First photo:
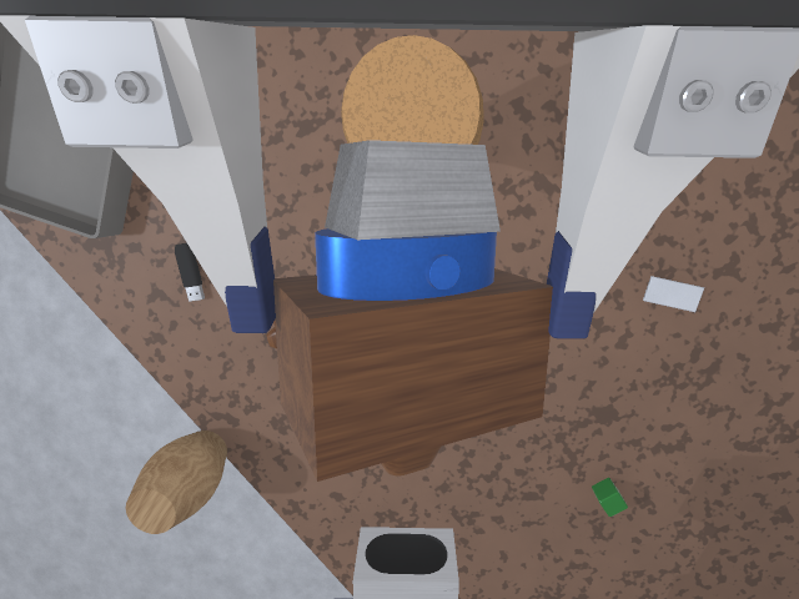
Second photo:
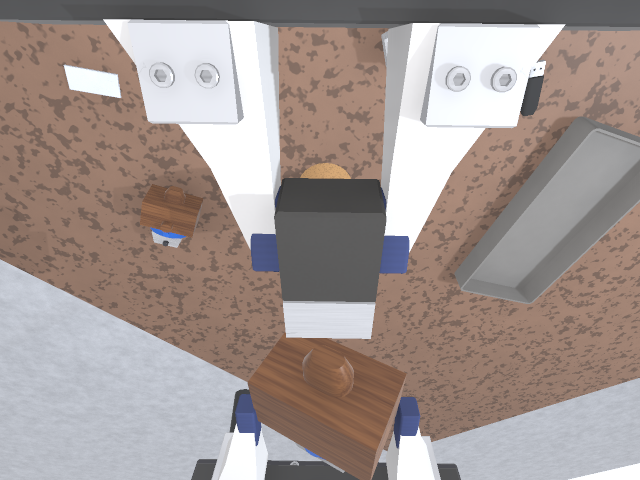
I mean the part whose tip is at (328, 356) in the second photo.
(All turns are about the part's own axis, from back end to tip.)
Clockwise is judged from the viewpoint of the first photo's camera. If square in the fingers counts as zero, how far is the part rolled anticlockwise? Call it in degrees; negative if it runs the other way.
+27
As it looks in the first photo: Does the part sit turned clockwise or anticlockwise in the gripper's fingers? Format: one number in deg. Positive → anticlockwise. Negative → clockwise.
+27
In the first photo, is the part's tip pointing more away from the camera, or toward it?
Away
